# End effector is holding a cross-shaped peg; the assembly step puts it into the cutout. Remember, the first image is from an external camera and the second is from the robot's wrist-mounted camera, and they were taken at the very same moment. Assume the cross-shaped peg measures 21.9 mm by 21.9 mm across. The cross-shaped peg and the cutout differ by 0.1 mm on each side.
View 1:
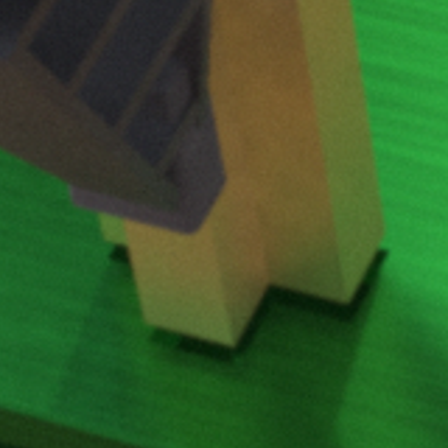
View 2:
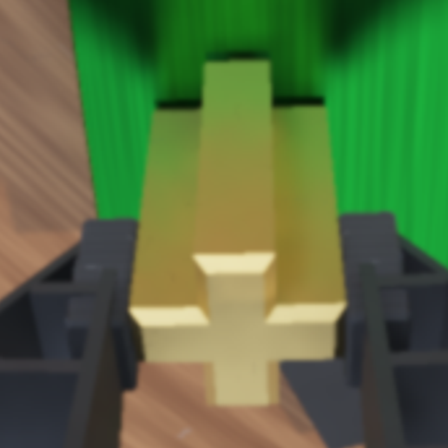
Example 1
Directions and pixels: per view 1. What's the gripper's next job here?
It's lined up and straight, so slide it straight in.

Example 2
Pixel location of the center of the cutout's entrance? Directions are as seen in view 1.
(248, 254)

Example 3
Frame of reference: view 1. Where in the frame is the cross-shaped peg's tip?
(246, 245)

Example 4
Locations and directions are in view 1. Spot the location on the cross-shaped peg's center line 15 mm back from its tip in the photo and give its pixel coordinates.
(223, 123)

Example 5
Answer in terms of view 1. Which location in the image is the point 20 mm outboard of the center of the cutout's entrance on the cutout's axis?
(217, 91)

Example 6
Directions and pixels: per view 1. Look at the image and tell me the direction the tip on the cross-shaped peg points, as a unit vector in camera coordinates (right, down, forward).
[0.11, 0.68, 0.72]

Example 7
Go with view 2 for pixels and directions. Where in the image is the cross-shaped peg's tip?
(240, 129)

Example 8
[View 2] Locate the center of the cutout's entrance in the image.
(240, 124)

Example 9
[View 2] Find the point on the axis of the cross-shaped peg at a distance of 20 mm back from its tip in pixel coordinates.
(239, 228)

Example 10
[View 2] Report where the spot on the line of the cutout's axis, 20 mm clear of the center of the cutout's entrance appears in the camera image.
(239, 221)

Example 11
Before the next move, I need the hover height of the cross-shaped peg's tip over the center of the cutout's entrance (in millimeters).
1.2

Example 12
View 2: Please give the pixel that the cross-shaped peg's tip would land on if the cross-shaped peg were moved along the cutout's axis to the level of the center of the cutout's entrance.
(240, 123)

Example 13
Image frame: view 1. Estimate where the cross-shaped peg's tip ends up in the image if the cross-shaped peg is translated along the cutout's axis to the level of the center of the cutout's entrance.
(248, 254)
